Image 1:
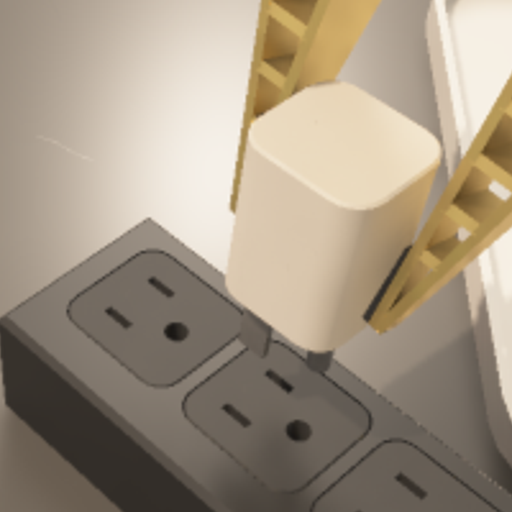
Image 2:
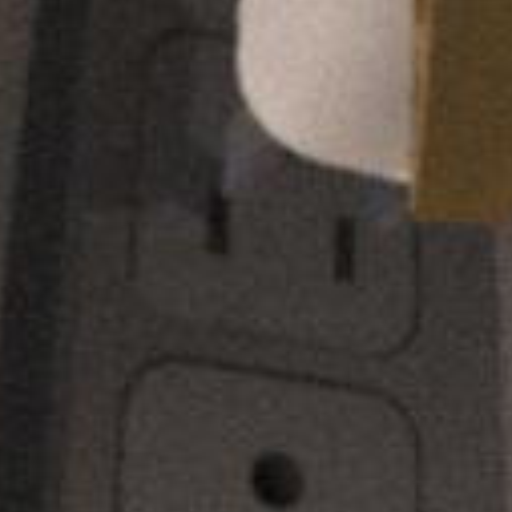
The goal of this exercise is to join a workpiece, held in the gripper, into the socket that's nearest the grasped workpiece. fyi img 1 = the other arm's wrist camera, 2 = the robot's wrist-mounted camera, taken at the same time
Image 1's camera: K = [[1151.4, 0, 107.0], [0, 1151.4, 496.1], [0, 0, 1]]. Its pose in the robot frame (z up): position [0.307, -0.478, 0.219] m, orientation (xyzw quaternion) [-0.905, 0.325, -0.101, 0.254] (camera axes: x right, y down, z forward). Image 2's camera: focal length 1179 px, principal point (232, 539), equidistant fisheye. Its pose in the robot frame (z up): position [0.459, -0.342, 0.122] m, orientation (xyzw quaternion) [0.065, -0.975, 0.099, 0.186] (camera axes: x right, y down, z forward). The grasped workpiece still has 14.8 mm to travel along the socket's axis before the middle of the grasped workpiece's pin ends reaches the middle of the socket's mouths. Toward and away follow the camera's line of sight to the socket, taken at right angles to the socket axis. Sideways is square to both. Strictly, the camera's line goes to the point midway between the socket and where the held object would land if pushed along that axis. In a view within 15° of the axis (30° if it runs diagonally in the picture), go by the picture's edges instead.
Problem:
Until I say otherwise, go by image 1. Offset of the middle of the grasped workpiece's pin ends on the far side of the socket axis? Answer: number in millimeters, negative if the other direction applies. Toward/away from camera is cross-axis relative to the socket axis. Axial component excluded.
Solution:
5.1
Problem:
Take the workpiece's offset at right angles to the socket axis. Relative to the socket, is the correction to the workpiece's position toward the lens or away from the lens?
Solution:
Toward the lens
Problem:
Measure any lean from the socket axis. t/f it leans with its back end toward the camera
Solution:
false
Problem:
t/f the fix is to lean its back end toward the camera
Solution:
true
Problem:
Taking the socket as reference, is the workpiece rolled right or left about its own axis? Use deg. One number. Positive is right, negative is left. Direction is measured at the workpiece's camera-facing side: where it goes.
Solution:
0
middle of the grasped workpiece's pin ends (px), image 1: (294, 347)
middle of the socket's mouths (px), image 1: (276, 413)
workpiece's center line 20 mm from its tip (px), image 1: (312, 273)
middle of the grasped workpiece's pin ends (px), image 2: (308, 125)
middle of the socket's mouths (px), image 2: (284, 187)
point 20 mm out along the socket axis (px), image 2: (386, 84)
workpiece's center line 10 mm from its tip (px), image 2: (361, 65)
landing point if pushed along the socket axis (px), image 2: (238, 199)
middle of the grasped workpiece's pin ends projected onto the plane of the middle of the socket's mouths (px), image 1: (283, 393)
